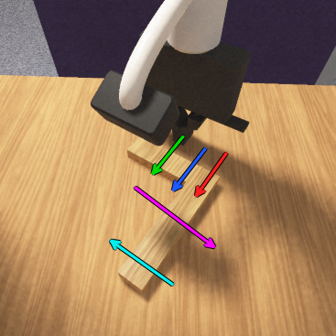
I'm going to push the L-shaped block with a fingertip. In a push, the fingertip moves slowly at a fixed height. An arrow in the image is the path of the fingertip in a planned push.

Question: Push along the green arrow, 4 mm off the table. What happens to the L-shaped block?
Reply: It slides, and turns counterclockwise by about 15° (seen from above).
